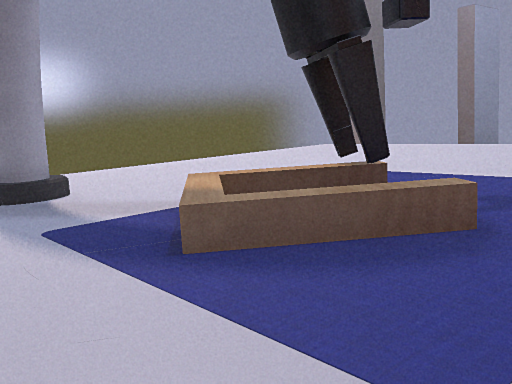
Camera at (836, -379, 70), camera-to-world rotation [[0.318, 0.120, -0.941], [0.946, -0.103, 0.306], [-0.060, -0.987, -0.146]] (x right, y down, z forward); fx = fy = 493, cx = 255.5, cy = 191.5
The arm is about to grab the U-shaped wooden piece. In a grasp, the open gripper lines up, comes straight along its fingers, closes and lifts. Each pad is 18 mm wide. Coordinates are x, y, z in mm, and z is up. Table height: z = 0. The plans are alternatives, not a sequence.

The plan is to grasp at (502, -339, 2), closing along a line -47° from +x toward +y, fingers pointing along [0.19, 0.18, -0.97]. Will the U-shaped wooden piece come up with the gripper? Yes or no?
No

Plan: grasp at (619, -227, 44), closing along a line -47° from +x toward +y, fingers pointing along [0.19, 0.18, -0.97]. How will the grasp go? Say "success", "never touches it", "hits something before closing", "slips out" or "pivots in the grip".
never touches it

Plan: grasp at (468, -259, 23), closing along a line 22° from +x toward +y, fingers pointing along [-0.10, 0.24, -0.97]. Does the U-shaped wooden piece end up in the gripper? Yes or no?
No
